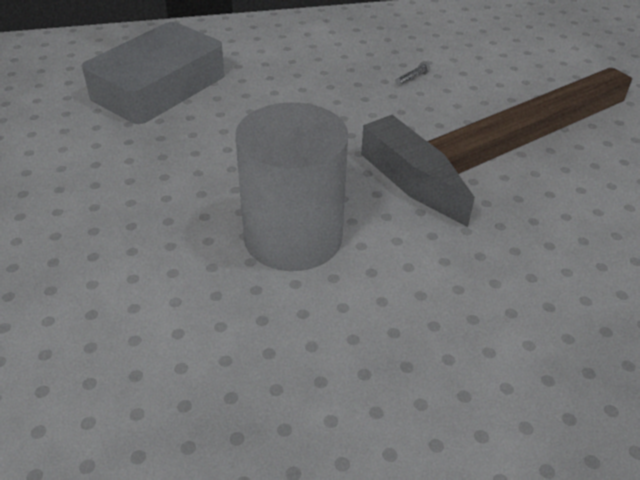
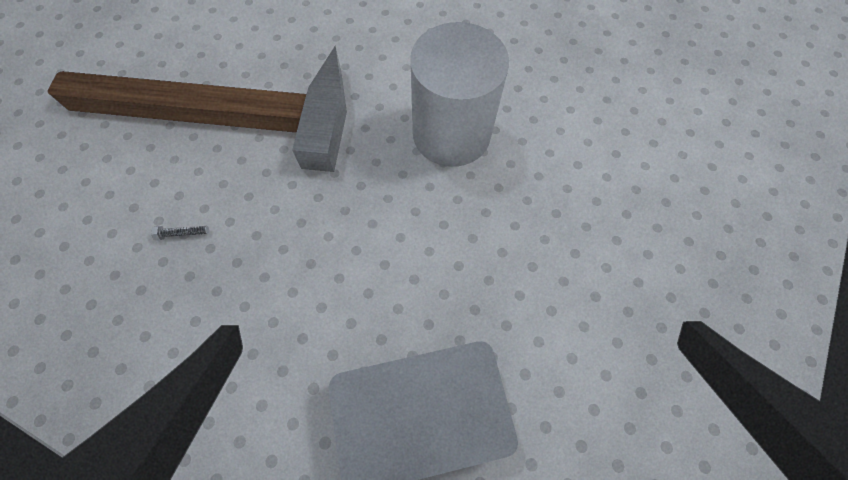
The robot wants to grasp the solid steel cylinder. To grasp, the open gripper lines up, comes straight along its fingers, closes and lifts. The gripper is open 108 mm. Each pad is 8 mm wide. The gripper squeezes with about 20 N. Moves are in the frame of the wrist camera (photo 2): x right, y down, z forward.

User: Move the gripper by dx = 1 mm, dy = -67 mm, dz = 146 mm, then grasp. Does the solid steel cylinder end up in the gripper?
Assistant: No.

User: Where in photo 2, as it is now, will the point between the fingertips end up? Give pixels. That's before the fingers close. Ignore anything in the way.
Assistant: (441, 164)

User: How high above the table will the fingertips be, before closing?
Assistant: 18 mm

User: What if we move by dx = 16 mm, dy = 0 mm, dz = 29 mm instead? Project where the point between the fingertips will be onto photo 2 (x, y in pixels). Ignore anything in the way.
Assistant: (504, 314)

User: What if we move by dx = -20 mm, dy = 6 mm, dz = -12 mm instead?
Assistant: (375, 375)

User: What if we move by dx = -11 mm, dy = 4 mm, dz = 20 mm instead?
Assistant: (416, 333)
